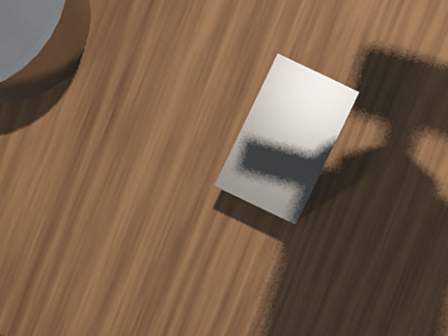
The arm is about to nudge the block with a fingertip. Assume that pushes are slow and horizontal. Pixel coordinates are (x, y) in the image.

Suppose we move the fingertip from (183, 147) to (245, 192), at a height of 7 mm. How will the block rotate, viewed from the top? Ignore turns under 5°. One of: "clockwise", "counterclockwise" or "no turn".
counterclockwise
